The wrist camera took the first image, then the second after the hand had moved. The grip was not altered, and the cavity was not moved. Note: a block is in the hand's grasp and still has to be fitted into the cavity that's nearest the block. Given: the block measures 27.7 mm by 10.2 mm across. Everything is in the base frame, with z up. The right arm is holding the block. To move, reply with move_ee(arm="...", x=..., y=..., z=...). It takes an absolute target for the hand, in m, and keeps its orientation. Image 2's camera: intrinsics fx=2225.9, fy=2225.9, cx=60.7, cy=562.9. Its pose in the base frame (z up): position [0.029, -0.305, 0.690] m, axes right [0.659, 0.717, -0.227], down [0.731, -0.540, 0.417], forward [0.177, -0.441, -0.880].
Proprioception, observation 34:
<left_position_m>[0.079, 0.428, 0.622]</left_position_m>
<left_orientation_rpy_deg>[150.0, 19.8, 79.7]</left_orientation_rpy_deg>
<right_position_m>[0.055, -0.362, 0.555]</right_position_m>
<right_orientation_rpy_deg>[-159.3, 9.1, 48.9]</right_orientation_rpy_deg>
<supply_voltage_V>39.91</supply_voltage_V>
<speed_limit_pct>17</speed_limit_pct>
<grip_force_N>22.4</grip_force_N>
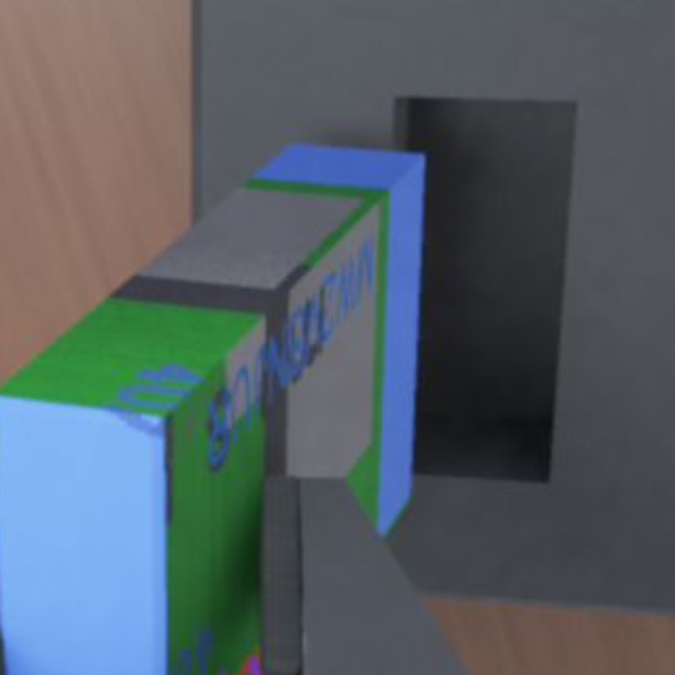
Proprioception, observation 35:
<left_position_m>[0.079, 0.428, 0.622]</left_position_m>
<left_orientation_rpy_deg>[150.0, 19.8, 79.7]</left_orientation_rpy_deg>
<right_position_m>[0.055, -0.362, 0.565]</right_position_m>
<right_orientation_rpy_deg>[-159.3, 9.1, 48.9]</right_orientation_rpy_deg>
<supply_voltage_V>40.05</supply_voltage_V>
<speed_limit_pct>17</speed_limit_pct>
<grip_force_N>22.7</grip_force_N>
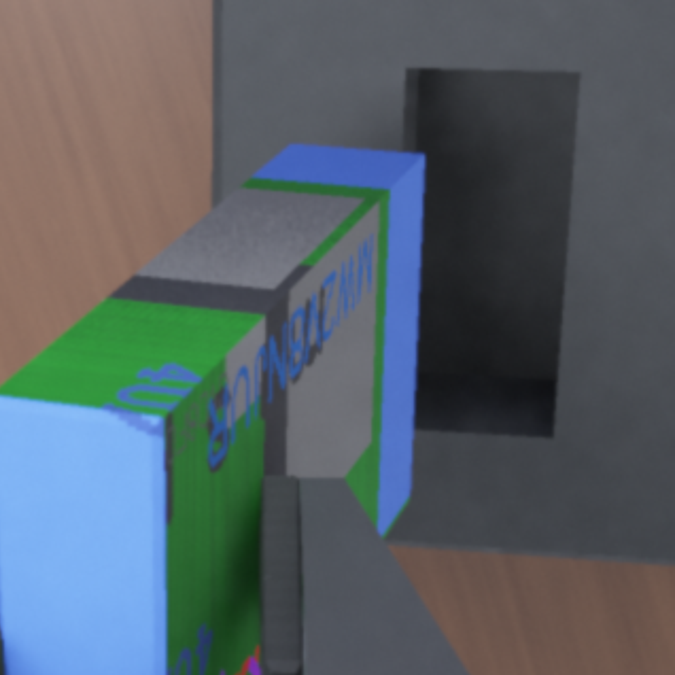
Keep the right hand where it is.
move_ee(arm="right", x=0.055, y=-0.362, z=0.565)
